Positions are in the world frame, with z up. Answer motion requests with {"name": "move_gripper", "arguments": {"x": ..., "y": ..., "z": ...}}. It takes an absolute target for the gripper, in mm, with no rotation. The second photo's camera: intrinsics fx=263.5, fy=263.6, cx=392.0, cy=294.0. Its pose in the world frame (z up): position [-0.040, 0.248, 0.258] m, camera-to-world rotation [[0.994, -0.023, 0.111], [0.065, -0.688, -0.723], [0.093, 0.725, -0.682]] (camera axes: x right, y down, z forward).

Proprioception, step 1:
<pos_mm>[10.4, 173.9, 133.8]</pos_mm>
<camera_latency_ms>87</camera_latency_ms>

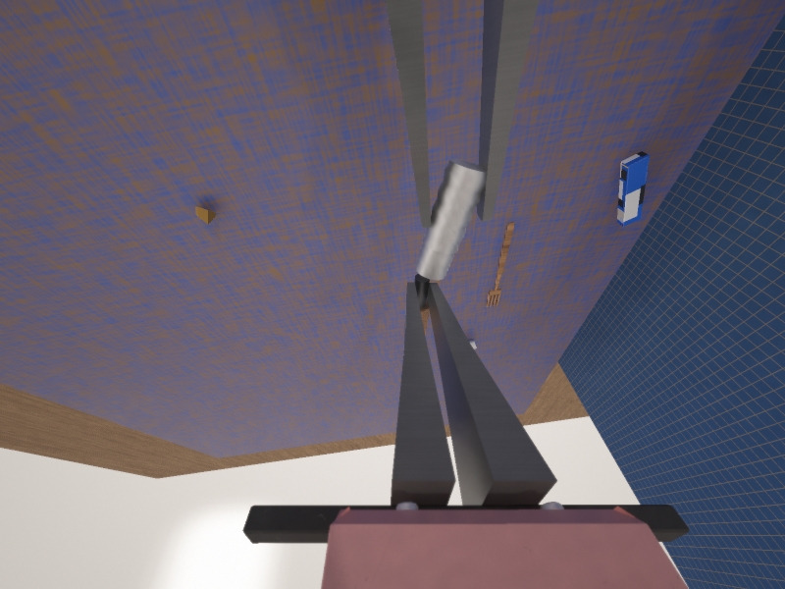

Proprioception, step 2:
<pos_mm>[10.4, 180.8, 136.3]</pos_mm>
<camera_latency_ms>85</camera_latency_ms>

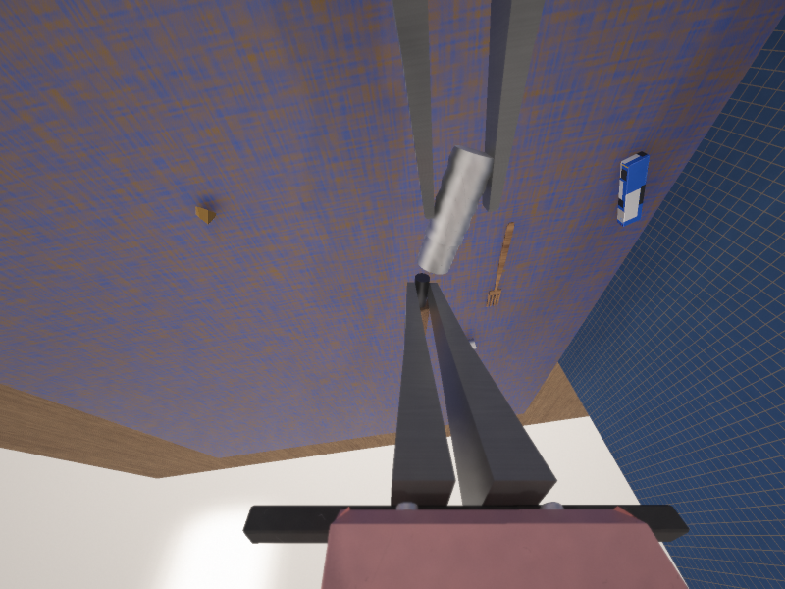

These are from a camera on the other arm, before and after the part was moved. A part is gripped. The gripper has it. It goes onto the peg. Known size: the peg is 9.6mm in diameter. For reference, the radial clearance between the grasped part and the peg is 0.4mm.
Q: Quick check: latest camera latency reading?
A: 85 ms
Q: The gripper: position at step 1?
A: [10.4, 173.9, 133.8]
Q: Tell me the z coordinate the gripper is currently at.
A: 136.3
